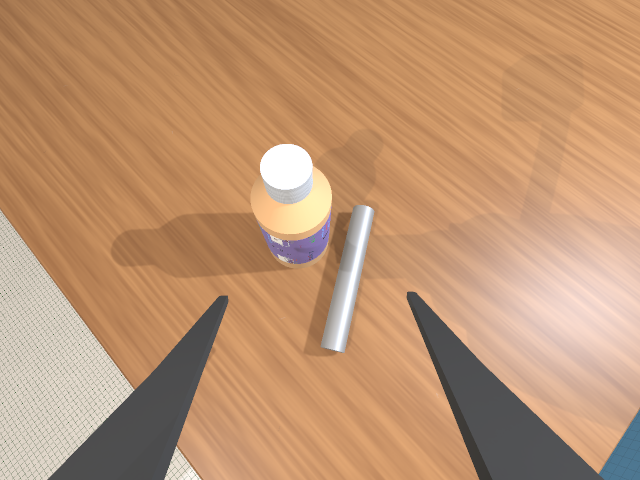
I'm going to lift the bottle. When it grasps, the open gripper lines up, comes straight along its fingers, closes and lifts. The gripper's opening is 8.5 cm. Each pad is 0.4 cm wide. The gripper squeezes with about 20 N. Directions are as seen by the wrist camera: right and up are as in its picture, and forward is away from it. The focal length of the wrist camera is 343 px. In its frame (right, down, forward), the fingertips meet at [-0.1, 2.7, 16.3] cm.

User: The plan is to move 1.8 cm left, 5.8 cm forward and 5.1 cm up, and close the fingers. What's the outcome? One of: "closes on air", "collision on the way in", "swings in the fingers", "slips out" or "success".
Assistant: success

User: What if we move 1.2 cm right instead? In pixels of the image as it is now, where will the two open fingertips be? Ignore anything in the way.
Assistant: [253, 298] and [432, 294]

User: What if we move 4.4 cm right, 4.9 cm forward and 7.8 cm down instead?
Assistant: [321, 411] and [458, 408]

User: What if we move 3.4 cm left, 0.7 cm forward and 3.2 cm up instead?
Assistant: [163, 230] and [335, 227]

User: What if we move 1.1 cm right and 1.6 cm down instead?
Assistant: [251, 331] and [430, 327]
